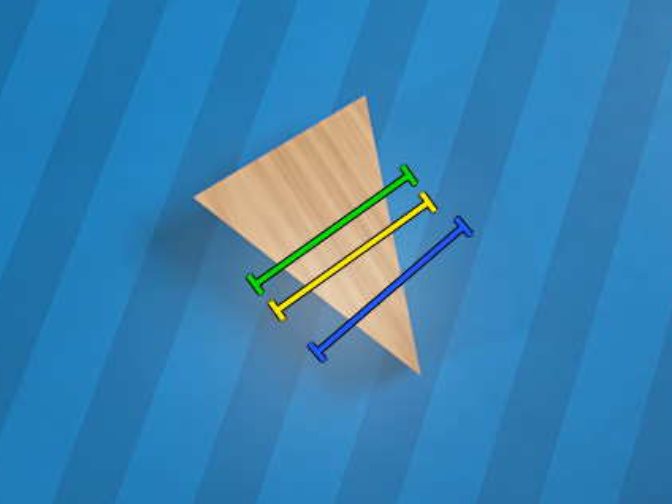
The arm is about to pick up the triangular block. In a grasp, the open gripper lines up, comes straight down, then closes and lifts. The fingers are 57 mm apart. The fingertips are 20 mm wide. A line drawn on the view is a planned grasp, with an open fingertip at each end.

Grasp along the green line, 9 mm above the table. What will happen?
It's held firmly, and lifts cleanly.
